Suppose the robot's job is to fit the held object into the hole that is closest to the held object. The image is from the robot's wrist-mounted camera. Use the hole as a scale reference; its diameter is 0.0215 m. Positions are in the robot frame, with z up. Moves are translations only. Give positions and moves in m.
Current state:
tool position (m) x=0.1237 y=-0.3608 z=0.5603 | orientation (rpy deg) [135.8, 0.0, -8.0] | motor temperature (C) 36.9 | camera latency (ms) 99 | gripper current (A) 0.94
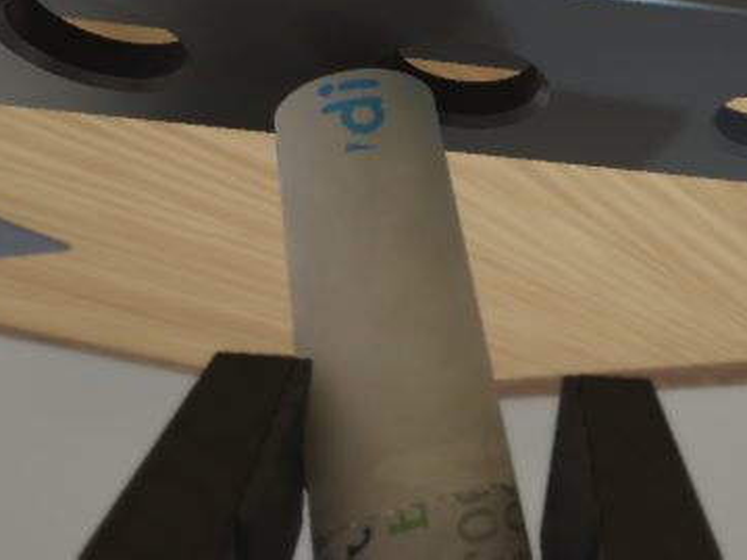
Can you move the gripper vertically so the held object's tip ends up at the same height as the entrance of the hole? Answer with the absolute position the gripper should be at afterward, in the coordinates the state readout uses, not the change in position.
x=0.1237 y=-0.3608 z=0.5559
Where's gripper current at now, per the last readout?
0.94 A
